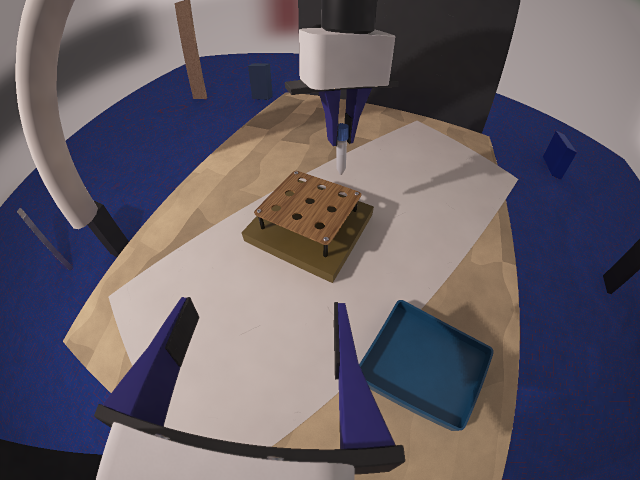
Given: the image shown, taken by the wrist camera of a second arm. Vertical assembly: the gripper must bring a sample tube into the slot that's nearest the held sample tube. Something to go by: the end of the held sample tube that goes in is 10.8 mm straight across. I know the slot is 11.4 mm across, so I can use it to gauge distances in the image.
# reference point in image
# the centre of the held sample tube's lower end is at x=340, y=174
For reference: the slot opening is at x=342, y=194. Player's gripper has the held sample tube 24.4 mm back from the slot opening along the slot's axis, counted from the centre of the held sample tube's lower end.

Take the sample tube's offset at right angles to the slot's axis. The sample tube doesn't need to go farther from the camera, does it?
No, it doesn't.
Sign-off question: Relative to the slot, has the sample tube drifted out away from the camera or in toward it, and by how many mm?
Out away from the camera, 6 mm
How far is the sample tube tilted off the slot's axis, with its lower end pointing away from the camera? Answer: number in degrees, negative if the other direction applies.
0.9
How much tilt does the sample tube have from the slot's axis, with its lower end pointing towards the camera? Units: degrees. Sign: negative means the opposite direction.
-0.9
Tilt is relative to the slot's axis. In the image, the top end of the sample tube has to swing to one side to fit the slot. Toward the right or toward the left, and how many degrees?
Toward the right, 2.0°
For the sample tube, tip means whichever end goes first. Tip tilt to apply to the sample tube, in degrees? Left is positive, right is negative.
+2.0°
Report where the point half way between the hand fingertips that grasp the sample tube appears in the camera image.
x=340, y=141
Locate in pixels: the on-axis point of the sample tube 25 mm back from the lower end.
x=341, y=156
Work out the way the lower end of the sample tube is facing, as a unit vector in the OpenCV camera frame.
[0.02, 0.61, 0.79]
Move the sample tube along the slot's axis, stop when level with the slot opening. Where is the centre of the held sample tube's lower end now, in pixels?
x=339, y=190
